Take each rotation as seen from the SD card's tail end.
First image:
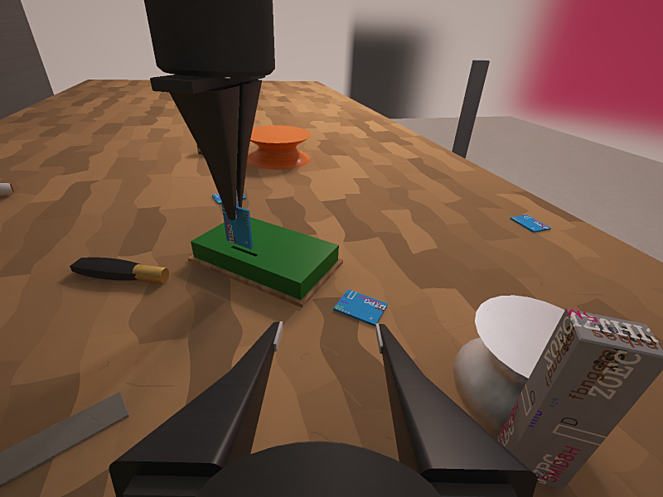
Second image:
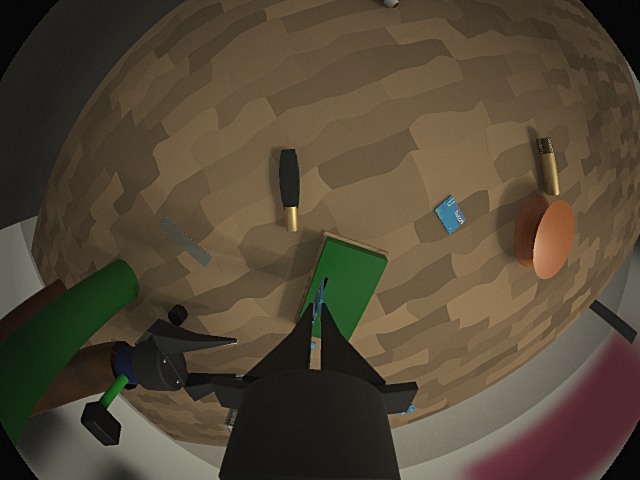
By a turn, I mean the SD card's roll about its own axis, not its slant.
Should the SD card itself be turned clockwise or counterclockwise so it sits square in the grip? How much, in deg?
counterclockwise, 18 degrees
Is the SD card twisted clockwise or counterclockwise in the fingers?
clockwise
